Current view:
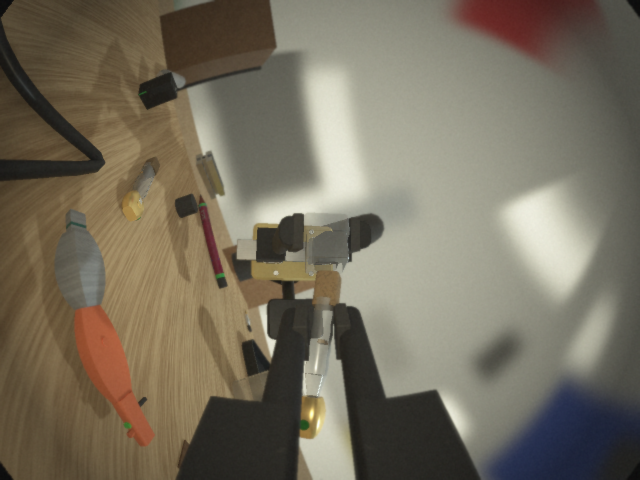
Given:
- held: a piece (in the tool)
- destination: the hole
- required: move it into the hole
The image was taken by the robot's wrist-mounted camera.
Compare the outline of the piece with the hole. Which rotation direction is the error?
Counterclockwise

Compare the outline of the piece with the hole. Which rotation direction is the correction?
Clockwise

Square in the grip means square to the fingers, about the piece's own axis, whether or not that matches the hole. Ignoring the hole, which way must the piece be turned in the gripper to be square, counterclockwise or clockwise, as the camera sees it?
It must be turned clockwise in the gripper.

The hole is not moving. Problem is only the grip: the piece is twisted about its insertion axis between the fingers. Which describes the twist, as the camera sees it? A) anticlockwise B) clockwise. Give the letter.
A

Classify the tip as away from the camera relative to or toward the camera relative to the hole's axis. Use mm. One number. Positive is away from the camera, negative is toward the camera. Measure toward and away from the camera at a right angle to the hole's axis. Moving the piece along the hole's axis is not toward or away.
-1.3

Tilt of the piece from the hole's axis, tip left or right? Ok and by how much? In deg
9° right

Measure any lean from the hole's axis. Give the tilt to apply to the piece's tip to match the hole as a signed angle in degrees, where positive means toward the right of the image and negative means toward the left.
-9°

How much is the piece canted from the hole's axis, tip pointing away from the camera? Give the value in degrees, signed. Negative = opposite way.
0

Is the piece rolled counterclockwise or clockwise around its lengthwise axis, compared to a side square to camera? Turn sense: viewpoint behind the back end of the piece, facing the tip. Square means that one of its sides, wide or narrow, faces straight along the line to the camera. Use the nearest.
counterclockwise
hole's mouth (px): (325, 266)
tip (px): (329, 275)
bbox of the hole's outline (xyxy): [313, 261, 339, 271]
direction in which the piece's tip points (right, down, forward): [0.13, -0.86, 0.50]
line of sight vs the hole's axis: 66°
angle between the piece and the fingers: 47°
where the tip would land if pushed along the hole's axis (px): (329, 265)
